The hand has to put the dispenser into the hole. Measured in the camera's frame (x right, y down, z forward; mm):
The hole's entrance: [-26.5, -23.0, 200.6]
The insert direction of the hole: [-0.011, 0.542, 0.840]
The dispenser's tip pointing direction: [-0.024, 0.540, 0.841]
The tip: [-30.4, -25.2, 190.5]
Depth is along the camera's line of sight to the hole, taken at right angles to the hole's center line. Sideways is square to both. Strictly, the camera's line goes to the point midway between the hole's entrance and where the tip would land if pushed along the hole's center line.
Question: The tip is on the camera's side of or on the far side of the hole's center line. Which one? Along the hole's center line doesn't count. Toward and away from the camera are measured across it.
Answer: camera's side
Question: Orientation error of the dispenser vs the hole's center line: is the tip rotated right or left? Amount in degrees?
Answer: left, 0.7°
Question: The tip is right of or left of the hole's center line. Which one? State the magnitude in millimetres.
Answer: left, 5 mm
